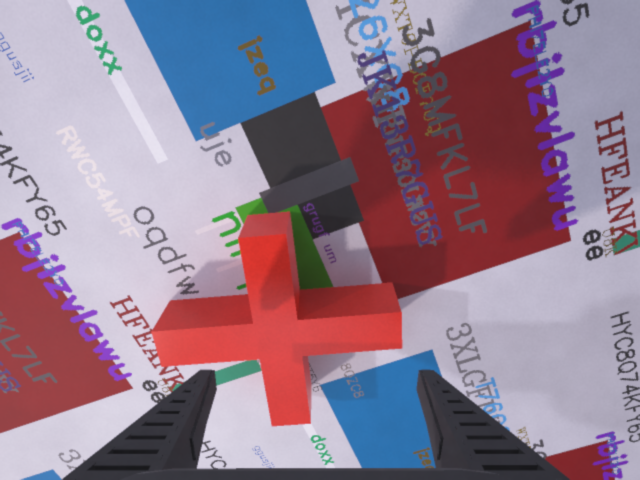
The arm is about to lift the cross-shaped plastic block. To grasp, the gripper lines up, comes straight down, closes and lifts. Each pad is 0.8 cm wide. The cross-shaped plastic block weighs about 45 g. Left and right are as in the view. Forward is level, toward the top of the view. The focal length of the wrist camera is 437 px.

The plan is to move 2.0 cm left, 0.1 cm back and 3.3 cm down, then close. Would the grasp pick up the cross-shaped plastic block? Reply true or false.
false
